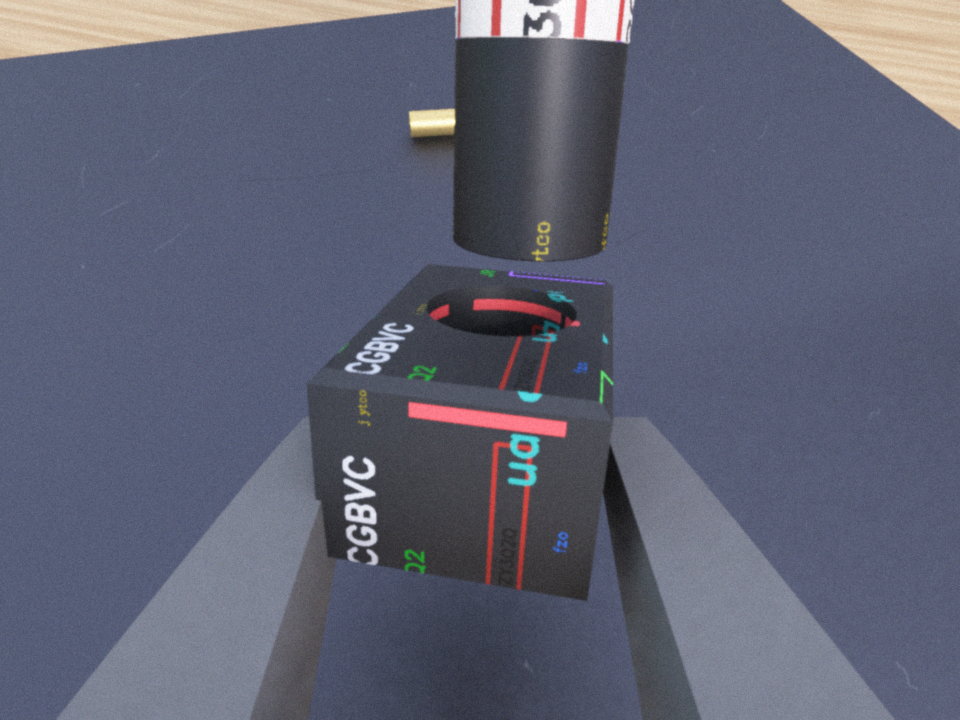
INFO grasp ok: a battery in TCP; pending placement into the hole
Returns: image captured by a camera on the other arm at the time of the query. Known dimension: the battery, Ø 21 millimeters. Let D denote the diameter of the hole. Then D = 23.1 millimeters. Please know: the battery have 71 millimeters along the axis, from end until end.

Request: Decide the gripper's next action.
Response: Move the battery 3.4 mm to the left and 5.6 mm further from the camera. Then slide it straight in.
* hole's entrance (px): (501, 308)
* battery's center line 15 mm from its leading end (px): (536, 127)
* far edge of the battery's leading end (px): (528, 226)
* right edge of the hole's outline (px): (576, 313)
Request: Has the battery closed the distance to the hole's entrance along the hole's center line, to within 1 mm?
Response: no
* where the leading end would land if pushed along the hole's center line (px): (523, 322)
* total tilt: 0.7°
